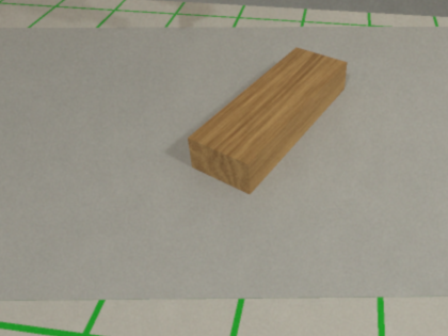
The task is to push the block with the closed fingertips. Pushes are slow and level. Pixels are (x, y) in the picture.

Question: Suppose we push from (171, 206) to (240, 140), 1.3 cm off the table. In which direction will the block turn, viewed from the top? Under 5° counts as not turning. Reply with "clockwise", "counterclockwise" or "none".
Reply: none
